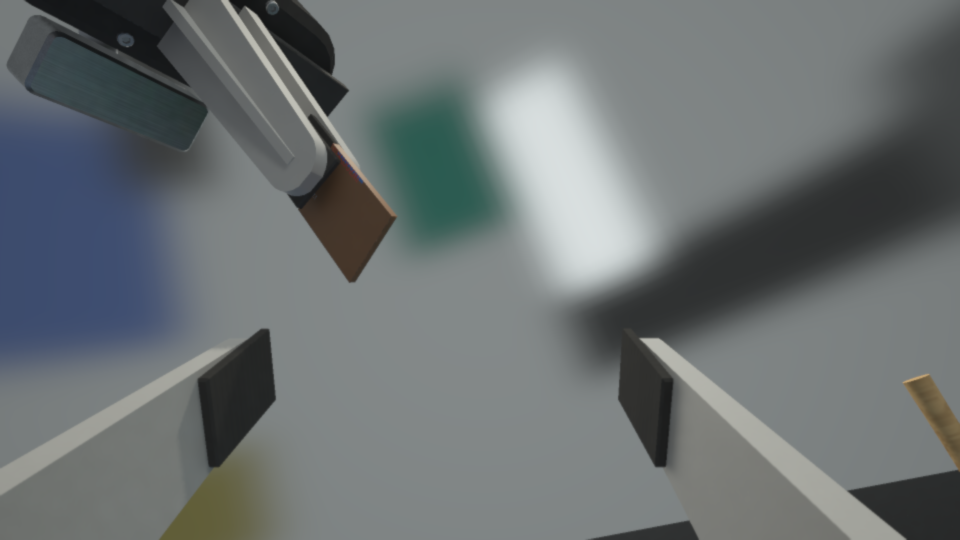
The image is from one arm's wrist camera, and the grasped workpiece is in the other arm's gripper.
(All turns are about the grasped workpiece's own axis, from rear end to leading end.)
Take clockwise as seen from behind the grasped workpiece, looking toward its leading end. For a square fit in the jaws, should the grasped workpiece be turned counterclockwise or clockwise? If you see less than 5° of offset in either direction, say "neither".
Counterclockwise

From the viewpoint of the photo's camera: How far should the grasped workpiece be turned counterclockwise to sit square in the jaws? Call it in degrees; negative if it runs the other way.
-14

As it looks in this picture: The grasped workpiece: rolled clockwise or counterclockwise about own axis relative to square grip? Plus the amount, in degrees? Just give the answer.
Counterclockwise, 14°
